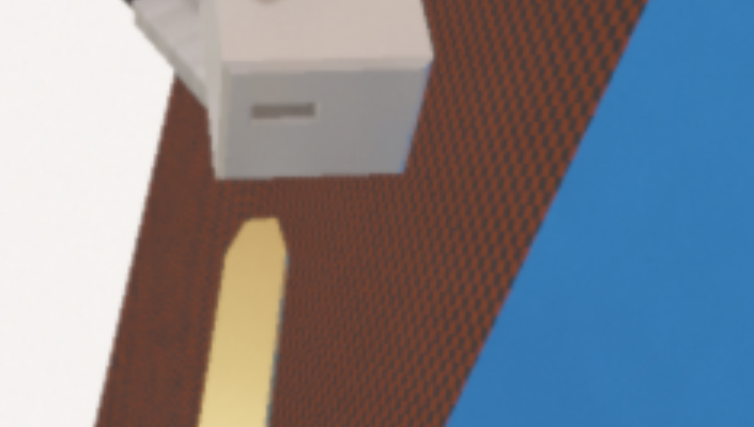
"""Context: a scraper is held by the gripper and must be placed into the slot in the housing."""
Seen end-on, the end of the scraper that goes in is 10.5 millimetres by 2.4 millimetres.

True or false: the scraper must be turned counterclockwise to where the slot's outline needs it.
False
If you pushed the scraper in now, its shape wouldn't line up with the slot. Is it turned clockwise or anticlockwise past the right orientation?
It's turned anticlockwise past it.
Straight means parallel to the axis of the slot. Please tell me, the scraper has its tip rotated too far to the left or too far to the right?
Too far to the right.
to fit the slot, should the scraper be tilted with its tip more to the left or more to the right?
left
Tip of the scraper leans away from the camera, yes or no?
Yes
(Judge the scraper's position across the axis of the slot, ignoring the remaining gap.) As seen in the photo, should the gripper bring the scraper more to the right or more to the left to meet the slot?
It should bring it more to the right.
